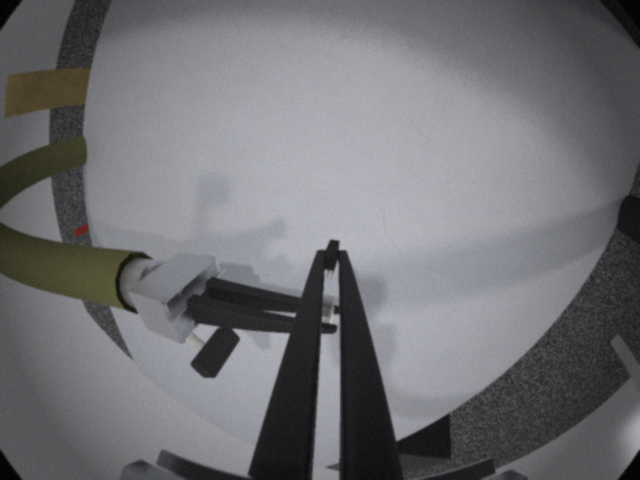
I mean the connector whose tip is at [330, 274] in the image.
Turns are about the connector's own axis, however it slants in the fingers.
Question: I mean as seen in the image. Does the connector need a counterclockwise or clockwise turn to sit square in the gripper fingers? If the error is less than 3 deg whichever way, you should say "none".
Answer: counterclockwise
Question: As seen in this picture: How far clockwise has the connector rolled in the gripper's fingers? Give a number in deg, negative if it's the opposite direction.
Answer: 9.8
